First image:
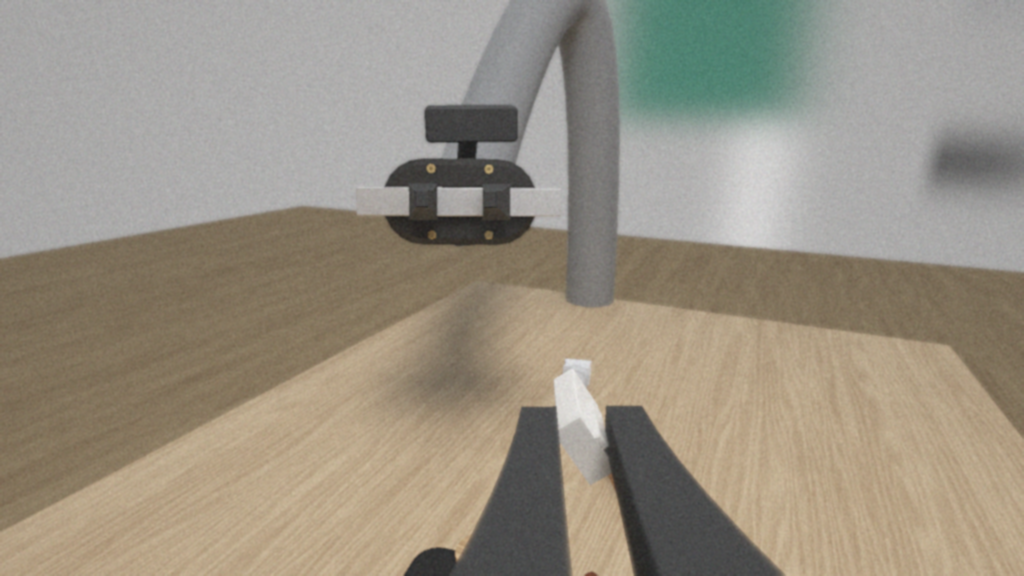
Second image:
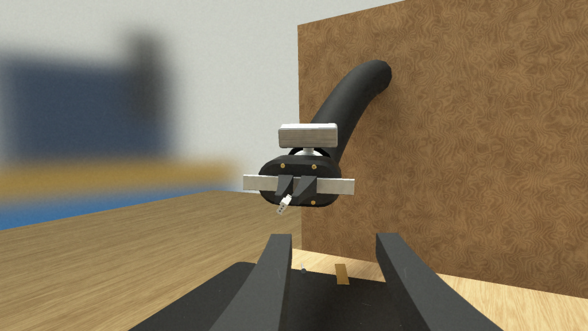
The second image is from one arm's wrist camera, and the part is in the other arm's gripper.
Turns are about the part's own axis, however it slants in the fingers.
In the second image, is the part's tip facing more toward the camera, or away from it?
Toward

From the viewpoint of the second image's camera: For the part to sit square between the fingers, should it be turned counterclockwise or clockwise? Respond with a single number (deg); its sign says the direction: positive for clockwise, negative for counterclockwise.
-32

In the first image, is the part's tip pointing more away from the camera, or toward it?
Away
